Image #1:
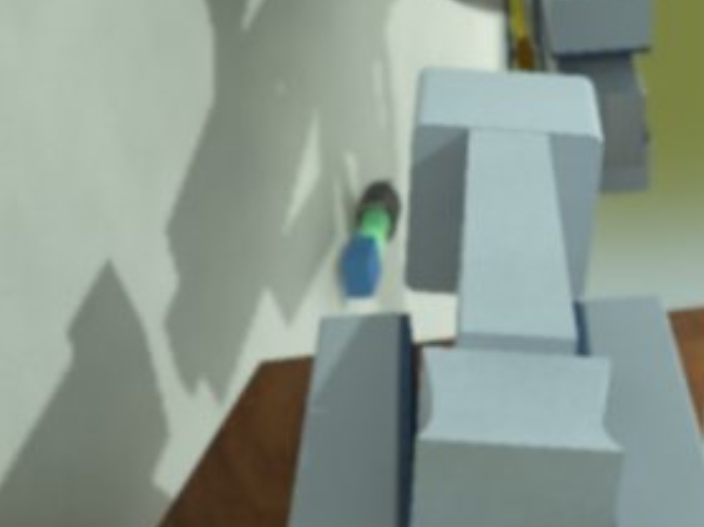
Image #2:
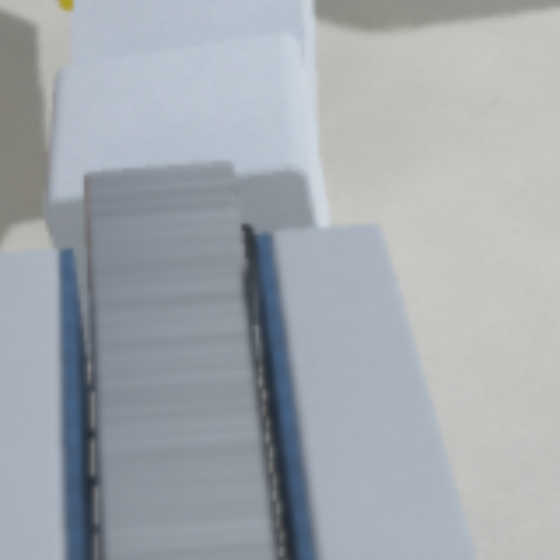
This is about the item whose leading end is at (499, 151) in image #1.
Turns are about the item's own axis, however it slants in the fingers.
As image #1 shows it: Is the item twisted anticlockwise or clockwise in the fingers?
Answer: Clockwise
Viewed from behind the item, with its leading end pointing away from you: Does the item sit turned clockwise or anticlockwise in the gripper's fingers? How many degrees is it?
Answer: Clockwise, 8°
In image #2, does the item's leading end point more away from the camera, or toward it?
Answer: Toward
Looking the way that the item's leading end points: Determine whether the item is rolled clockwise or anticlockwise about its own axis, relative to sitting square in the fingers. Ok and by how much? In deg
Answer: Clockwise, 8°
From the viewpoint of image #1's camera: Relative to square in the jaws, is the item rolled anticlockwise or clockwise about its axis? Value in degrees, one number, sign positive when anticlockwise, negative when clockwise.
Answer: -8
